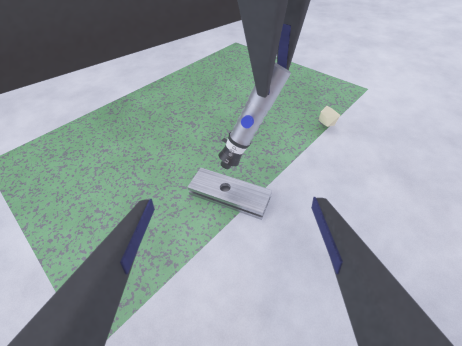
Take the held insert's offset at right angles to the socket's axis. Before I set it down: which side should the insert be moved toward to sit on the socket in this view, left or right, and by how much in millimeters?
Left, 1.5 millimeters

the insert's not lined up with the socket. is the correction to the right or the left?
to the left

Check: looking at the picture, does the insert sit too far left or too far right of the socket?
Too far right

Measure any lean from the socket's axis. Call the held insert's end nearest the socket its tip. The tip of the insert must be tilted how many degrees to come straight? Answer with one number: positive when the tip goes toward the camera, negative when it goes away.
-12.2°

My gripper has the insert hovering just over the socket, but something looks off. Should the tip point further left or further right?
Further right.

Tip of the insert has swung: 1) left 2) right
1
